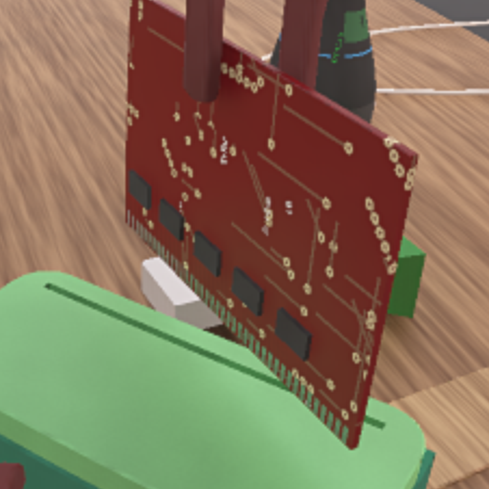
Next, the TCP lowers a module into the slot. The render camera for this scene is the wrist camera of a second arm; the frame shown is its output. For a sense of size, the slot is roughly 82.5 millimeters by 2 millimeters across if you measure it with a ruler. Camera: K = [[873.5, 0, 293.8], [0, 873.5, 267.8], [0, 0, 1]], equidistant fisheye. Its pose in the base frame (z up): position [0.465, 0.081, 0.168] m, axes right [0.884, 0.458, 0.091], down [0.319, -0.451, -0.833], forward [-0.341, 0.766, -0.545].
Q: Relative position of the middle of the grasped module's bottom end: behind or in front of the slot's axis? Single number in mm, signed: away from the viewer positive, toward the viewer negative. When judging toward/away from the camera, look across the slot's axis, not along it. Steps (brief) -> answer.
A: Leading end at (223, 318), slot at (199, 350)
Gap along the axis ≈ 10.2 mm
Pushed straight in, it lands at (220, 359)
Its miss has a component of 7.5 px toward the viewer
Scale that way ≈ 3.1 px/mm
Offset = 7.5 / 3.1 = 2.4 mm
So: -2.4
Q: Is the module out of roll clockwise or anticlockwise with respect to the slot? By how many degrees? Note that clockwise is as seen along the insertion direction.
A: Clockwise, 27°
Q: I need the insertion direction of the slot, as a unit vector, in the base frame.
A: [0.00, 0.00, -1.00]
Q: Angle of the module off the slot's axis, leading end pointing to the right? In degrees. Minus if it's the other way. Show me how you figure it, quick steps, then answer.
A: Leading end at (223, 318)
50 mm back along its center line: (242, 78)
If it were straight, that would be at (237, 77)
The difference has a component of 4.9 px to the right
At about 6.01 px/mm, that's 4.9 / 6.01 = 0.8 mm
Its tail end leans asin(0.8 / 50) = 1° that way, so its leading end points to the left
So: -1
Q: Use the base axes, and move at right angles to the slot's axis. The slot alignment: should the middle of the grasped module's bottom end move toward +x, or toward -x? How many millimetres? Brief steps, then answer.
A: Move to the right ≈ -4.5 mm, along [0.86, 0.50, 0.00]
Move away from the viewer ≈ 2.4 mm, along [-0.50, 0.86, 0.00]
x: -4.5 × 0.86 + 2.4 × -0.5 = -5.1 mm
So: -x, 5.1 mm
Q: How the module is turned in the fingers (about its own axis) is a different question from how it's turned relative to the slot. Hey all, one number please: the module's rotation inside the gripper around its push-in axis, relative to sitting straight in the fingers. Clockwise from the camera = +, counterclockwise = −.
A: 27°
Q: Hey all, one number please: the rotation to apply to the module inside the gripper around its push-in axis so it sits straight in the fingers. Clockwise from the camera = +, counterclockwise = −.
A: -27°
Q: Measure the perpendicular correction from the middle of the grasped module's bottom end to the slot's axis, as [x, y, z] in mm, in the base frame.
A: [-5.1, -0.2, 0.0]
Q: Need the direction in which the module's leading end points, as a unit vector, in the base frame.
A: [-0.02, 0.00, -1.00]
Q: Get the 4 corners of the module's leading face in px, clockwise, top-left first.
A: (128, 226), (135, 224), (350, 441), (343, 444)
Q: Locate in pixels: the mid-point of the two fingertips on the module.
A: (245, 109)
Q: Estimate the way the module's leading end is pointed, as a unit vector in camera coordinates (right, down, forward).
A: [-0.11, 0.83, 0.55]
